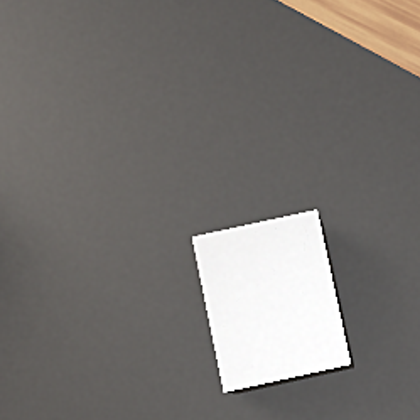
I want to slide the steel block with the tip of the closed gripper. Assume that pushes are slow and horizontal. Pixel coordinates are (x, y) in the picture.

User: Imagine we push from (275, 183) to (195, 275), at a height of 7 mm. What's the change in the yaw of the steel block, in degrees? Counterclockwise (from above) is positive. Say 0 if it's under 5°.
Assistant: 25
